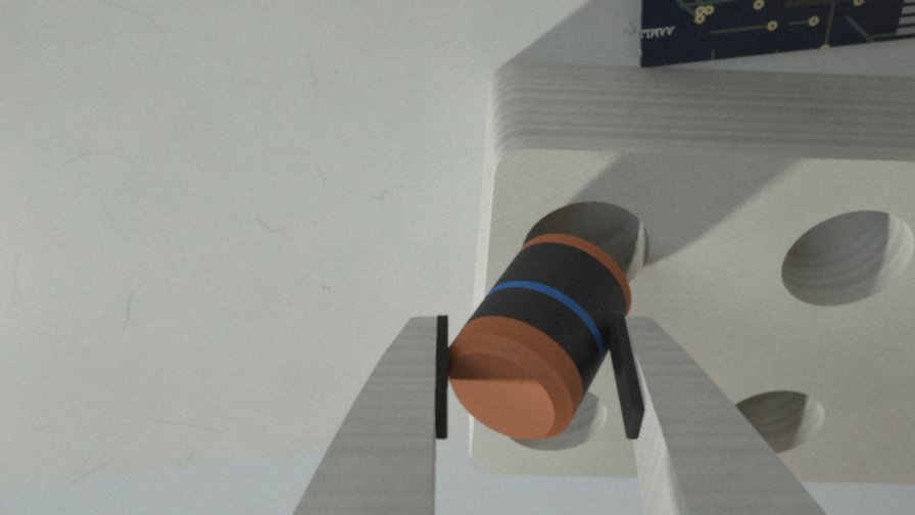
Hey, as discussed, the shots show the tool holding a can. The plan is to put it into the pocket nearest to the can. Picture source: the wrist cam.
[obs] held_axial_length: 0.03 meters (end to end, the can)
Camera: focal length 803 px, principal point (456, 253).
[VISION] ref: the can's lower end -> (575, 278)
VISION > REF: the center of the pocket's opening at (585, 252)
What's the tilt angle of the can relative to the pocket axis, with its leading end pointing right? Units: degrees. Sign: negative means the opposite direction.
27.5
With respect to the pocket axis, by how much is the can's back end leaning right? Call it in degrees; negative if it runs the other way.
-27.5
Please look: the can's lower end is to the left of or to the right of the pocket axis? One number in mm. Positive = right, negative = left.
-2.4
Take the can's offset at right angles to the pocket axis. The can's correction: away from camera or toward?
Toward the camera.
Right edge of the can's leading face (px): (623, 284)
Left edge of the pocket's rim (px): (522, 263)
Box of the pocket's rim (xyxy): [521, 201, 649, 298]
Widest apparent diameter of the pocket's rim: 129 px
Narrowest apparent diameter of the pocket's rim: 96 px
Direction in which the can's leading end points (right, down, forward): [0.47, -0.57, 0.67]
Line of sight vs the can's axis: 44.4 deg
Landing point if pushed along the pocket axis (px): (573, 262)
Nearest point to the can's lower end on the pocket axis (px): (588, 268)
